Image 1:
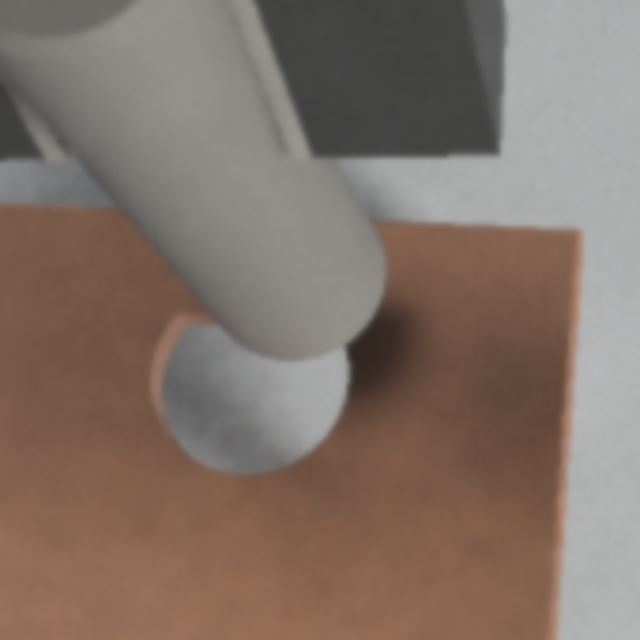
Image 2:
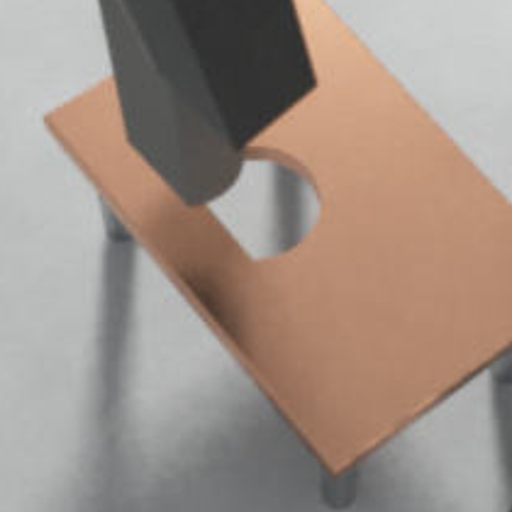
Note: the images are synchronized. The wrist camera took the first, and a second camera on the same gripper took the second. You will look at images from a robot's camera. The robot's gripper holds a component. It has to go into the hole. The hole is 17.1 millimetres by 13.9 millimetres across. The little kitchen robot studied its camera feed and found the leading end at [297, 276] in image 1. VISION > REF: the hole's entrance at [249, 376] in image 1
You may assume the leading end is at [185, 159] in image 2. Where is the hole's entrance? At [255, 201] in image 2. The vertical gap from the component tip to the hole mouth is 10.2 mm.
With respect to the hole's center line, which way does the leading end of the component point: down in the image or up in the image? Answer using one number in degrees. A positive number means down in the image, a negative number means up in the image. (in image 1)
1
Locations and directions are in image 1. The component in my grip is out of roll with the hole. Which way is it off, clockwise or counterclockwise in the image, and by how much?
Counterclockwise, by 3°.
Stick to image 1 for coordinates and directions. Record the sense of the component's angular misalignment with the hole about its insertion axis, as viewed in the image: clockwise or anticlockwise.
anticlockwise
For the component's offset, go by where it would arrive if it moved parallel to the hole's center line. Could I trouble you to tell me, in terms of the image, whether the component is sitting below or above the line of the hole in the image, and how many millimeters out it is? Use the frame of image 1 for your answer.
Above, 6 mm
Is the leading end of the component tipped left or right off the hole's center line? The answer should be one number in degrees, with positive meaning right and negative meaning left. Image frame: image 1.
0
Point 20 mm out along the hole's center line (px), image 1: [196, 319]
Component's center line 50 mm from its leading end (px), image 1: [145, 58]
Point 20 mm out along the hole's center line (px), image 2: [251, 122]
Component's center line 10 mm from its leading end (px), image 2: [179, 118]
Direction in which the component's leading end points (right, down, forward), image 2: [-0.10, 0.46, 0.88]
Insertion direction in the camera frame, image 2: [-0.11, 0.47, 0.87]
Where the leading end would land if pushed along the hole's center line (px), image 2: [190, 197]
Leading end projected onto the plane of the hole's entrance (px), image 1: [320, 307]
